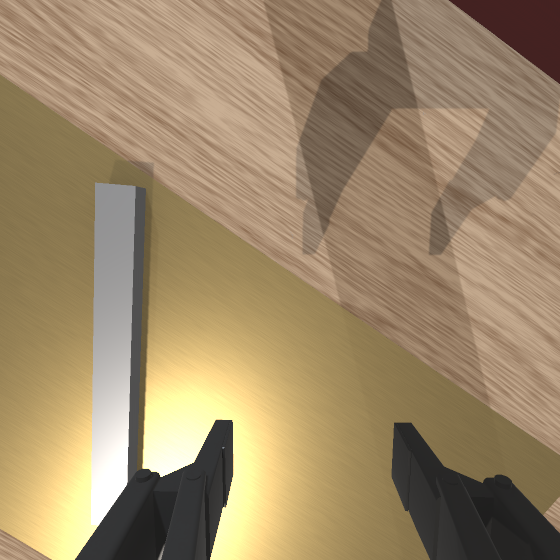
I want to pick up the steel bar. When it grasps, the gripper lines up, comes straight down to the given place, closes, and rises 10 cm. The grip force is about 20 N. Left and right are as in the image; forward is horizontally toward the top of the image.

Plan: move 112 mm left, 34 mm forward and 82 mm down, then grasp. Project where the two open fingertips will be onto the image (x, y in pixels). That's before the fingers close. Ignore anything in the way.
(66, 314) and (170, 315)

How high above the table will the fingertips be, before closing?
8 mm

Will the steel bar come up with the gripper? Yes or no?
Yes
